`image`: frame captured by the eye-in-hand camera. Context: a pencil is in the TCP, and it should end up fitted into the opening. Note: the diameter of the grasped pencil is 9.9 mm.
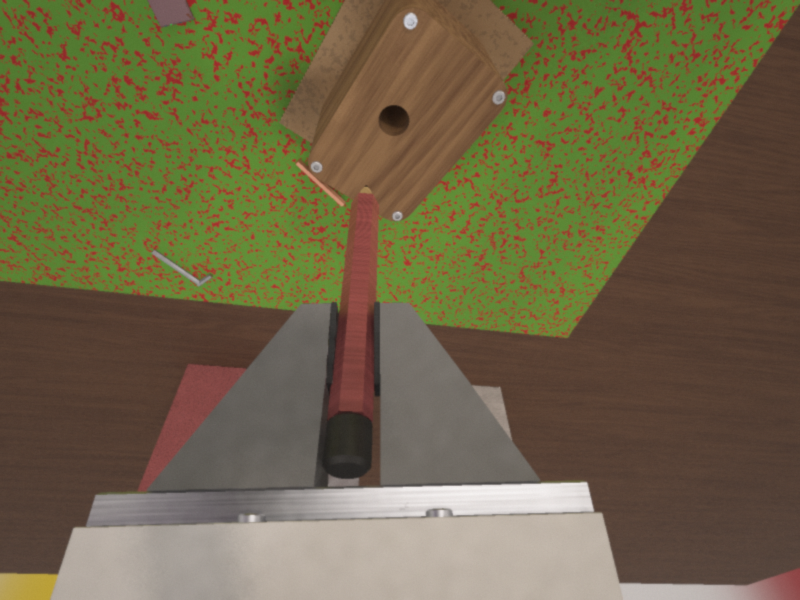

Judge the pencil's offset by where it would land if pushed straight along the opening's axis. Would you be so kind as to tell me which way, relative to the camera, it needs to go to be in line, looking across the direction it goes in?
Toward the camera

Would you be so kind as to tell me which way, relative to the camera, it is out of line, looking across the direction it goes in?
Away from the camera

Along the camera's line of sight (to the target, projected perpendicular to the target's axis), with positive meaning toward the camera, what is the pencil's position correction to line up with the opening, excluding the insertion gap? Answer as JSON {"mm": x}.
{"mm": 7.6}

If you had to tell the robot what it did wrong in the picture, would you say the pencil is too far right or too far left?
I'd say it's too far left.

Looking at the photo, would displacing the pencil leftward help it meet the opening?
No
